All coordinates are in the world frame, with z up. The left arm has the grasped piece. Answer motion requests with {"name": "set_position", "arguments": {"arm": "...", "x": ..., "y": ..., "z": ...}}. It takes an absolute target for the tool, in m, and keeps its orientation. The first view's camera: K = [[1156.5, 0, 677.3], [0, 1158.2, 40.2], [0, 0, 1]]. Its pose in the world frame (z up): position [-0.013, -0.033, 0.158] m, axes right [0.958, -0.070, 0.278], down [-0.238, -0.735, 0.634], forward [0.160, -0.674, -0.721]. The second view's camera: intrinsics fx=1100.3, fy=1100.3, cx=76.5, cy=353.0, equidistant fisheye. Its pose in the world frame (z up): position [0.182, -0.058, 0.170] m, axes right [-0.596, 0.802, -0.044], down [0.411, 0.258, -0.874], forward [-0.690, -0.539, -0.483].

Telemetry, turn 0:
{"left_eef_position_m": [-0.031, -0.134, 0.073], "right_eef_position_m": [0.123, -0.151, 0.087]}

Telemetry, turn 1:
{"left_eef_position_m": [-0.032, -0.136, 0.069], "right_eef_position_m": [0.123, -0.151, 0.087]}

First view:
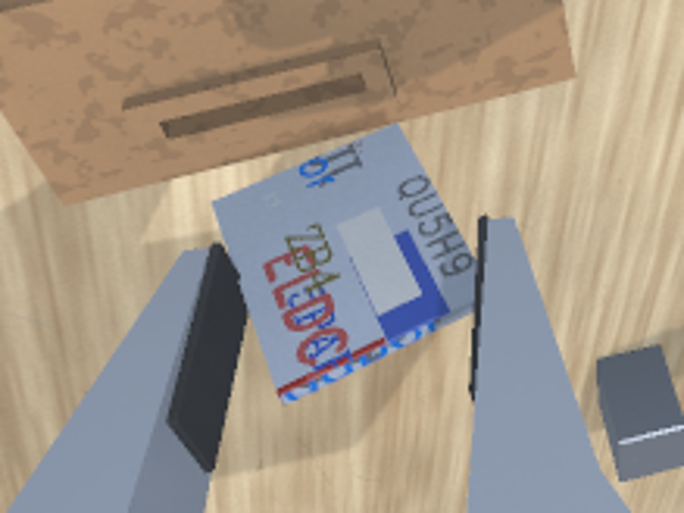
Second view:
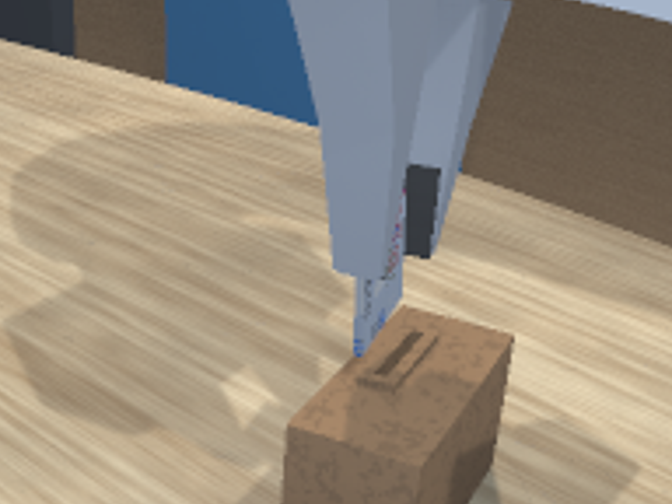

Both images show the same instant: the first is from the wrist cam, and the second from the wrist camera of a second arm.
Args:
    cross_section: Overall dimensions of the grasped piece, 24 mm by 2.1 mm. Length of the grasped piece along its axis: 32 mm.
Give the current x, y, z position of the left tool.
[-0.032, -0.136, 0.069]

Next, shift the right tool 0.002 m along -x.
{"name": "set_position", "arguments": {"arm": "right", "x": 0.121, "y": -0.151, "z": 0.087}}

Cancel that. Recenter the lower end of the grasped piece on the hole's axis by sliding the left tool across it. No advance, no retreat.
{"name": "set_position", "arguments": {"arm": "left", "x": -0.036, "y": -0.131, "z": 0.069}}

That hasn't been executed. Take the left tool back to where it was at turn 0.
{"name": "set_position", "arguments": {"arm": "left", "x": -0.031, "y": -0.134, "z": 0.073}}
